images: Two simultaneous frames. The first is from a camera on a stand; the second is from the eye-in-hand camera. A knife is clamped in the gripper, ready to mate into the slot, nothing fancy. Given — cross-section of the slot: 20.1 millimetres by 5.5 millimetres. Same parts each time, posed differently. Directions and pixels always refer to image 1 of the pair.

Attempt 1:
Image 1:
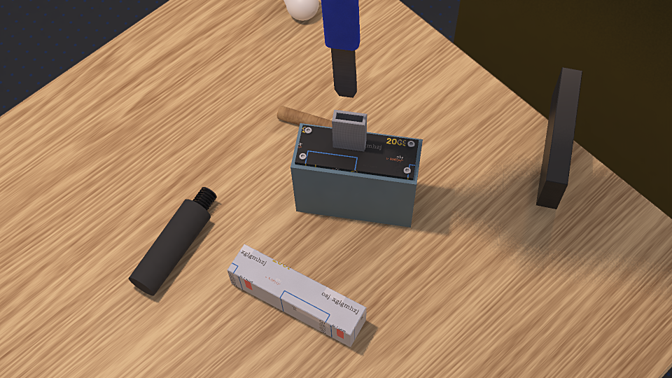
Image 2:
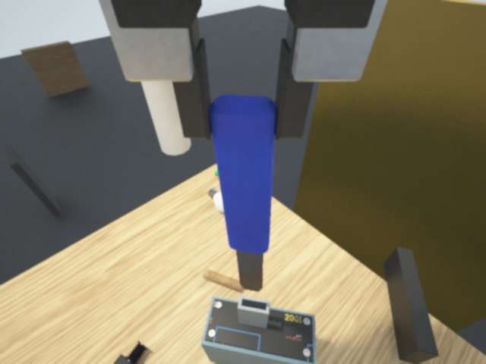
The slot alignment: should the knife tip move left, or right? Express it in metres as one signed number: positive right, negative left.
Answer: 0.002
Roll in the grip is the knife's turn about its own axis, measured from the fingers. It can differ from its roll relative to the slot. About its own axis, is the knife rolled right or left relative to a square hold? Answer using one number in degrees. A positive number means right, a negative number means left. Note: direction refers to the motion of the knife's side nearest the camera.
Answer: -12
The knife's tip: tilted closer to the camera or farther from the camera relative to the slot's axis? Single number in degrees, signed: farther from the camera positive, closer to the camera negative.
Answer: -3
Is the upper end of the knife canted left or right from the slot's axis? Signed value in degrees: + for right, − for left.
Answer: -2
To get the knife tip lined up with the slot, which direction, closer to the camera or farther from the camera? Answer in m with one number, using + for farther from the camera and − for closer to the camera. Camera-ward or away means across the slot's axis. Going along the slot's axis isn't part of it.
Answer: -0.001
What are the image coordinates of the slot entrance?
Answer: (349, 117)
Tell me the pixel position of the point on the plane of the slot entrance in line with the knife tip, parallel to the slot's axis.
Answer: (346, 116)

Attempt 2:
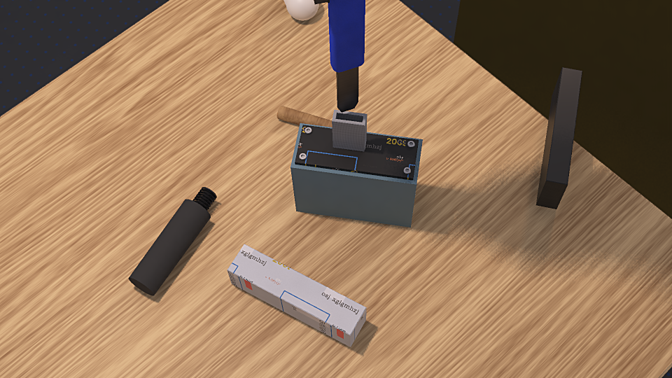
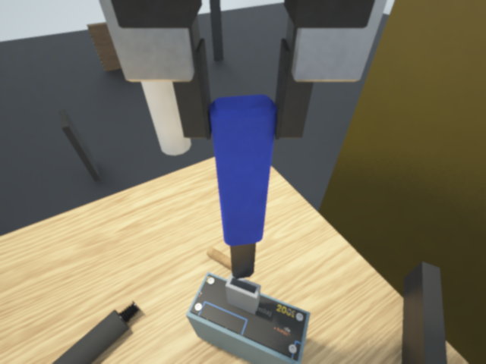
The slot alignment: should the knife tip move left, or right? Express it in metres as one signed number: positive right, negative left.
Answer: 0.001
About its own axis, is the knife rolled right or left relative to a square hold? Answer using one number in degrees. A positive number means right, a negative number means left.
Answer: 8
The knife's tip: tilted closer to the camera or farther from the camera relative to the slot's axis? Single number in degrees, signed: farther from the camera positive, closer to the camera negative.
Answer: 0
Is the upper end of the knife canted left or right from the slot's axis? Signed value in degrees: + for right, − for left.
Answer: 0
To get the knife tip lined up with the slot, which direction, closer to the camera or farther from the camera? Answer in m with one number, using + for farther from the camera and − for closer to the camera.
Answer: -0.004
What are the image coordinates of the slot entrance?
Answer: (349, 117)
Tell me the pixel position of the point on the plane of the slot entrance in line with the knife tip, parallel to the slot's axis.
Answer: (347, 112)

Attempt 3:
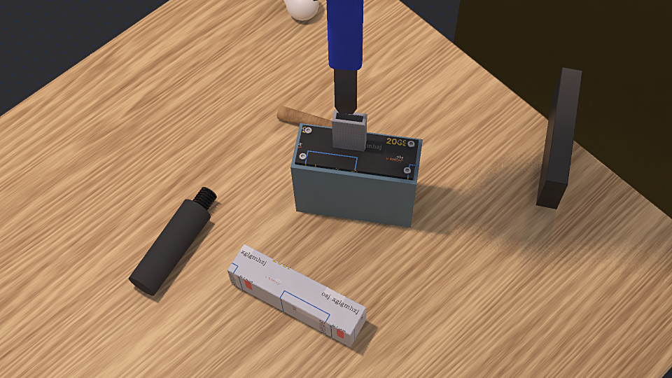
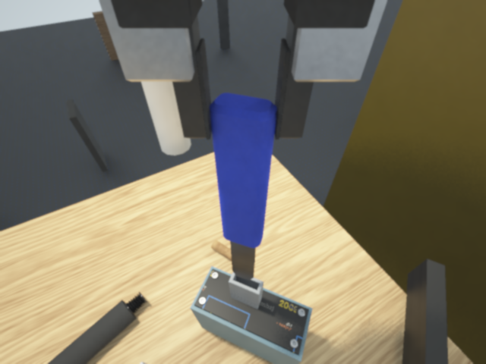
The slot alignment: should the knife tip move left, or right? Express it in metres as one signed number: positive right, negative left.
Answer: 0.003
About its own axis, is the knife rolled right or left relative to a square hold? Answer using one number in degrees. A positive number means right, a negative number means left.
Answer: -19
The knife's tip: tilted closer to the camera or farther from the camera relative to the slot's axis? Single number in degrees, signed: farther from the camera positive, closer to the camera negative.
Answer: -2
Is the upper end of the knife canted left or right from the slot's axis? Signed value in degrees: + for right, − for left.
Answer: 0
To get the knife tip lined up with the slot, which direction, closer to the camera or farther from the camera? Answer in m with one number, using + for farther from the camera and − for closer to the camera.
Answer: -0.001
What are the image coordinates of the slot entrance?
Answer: (349, 117)
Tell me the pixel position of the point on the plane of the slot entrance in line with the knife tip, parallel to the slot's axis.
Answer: (345, 116)

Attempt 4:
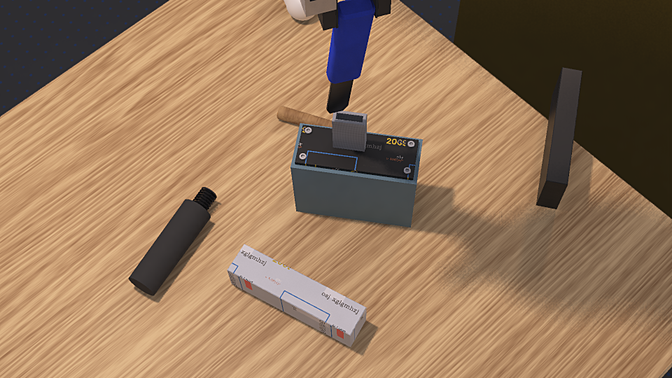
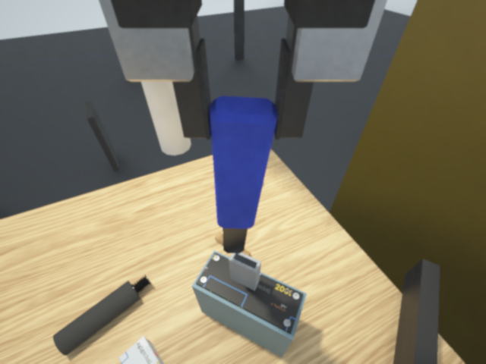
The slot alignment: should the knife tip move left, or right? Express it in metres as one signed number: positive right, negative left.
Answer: 0.010
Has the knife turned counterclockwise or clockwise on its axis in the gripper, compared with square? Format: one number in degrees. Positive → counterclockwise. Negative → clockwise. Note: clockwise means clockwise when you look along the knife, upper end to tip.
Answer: 0
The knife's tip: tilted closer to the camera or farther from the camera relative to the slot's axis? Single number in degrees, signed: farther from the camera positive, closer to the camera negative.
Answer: 7
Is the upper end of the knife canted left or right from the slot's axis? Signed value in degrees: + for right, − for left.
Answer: 5
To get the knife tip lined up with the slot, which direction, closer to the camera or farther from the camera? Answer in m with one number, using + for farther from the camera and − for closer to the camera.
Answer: 0.001
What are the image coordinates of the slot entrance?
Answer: (349, 117)
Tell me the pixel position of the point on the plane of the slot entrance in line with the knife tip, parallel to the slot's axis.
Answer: (336, 118)

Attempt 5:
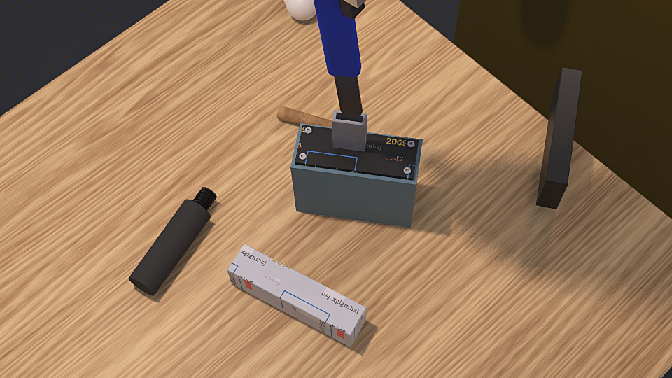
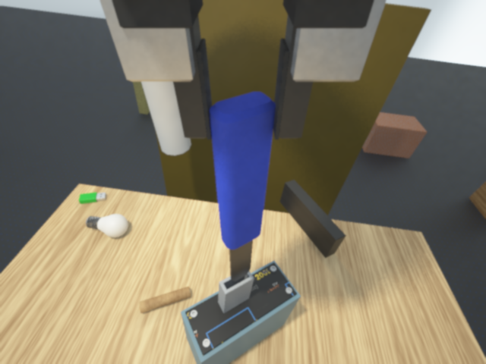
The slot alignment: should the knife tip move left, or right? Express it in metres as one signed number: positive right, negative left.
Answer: -0.002
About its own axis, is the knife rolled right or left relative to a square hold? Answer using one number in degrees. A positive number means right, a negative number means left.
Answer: 31
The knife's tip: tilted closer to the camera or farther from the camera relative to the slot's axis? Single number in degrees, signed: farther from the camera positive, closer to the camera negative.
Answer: 0
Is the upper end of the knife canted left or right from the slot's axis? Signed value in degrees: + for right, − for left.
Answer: -5
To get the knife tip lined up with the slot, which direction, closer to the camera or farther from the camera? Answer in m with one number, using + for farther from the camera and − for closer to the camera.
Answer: 0.001
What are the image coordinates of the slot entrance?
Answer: (349, 117)
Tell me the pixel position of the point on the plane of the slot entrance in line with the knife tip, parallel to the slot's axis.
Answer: (352, 118)

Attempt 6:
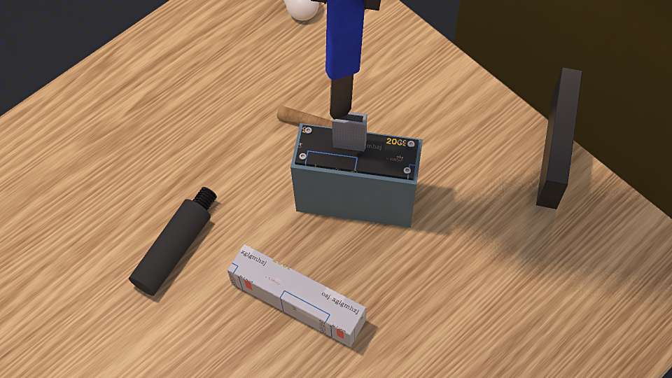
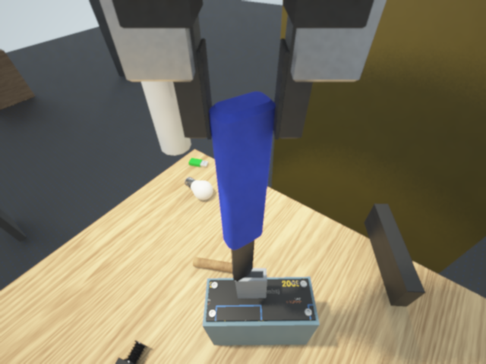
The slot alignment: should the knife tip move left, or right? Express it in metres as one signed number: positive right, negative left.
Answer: 0.007
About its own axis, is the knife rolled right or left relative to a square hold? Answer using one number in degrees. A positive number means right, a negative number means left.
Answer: 31
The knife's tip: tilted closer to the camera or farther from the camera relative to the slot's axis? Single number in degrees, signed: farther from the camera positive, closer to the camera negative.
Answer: 0
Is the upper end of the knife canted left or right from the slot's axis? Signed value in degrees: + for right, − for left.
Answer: 2
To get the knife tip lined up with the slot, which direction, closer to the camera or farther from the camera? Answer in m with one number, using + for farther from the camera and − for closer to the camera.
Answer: 0.005
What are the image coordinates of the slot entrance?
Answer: (349, 117)
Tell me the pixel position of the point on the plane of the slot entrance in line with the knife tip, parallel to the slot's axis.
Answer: (340, 122)
